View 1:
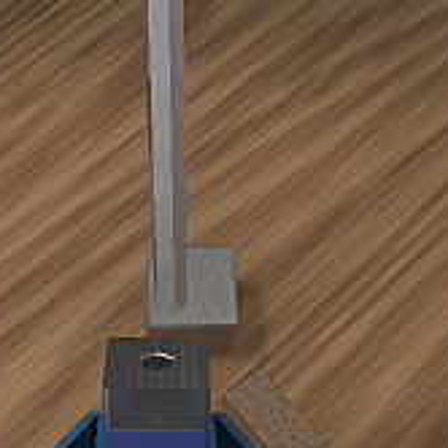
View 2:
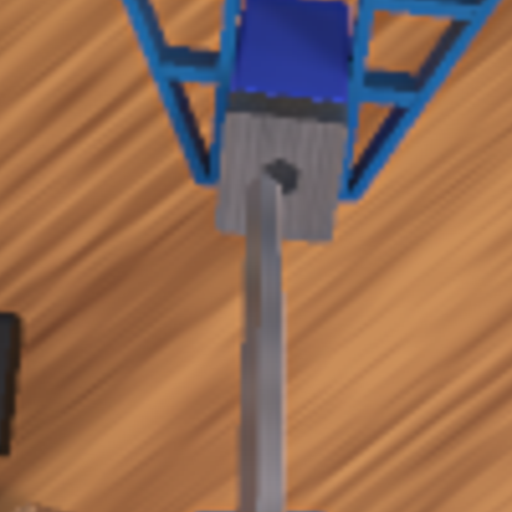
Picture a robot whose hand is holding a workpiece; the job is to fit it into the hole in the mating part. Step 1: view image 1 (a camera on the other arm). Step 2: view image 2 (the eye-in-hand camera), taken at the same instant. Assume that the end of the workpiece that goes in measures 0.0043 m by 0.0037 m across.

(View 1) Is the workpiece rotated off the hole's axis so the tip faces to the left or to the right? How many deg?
Right, 2°
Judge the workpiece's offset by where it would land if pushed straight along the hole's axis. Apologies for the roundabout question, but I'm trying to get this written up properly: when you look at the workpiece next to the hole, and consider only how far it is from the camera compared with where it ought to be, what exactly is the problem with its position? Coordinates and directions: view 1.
It's too close to the camera
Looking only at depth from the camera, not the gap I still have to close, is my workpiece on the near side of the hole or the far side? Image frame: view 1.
It's on the near side.
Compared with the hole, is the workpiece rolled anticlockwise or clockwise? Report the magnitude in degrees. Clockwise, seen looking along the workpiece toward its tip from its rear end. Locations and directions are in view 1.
Unclear from this view: probably between 16° clockwise and 19° anticlockwise. I'd look again from closer, or from another side.
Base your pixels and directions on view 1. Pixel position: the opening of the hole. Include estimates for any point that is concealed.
[157, 361]
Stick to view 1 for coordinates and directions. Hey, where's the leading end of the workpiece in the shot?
[170, 305]
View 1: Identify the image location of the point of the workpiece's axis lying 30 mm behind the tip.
[164, 37]
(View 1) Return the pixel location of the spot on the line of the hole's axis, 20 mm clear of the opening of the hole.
[158, 213]
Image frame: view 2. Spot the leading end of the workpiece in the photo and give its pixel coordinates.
[264, 191]
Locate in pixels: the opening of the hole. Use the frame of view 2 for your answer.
[279, 179]
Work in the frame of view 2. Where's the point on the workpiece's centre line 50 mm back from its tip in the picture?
[261, 453]
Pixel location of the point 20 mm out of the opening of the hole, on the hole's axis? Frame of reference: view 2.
[272, 262]
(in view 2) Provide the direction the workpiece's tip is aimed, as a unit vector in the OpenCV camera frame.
[0.02, -0.68, 0.73]
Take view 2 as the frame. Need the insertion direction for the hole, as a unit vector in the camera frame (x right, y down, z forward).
[0.07, -0.68, 0.73]
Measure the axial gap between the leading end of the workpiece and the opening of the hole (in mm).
9.3 mm
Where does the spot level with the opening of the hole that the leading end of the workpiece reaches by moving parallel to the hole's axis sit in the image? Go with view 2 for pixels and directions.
[268, 155]
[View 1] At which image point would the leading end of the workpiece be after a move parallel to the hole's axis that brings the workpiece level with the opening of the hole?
[169, 371]
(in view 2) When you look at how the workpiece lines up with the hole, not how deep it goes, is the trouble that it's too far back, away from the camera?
No
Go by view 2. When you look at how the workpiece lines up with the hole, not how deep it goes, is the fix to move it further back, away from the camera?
Yes
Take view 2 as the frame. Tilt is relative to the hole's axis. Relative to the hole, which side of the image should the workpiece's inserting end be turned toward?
Right
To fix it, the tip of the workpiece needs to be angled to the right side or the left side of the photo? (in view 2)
It needs to be angled to the right side.
